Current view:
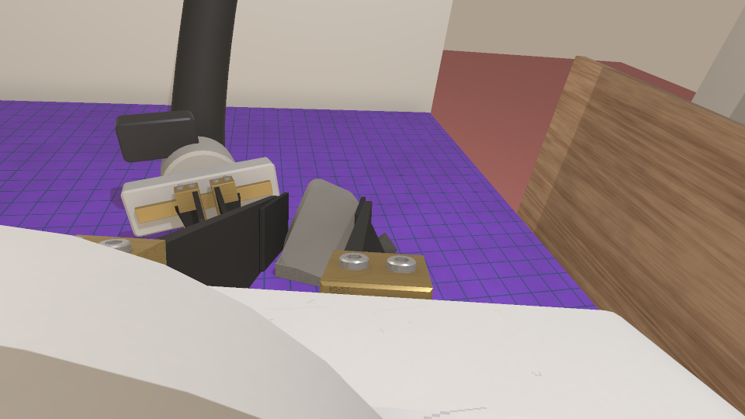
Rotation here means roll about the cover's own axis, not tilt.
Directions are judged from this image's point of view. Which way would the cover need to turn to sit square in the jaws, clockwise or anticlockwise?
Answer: Anticlockwise
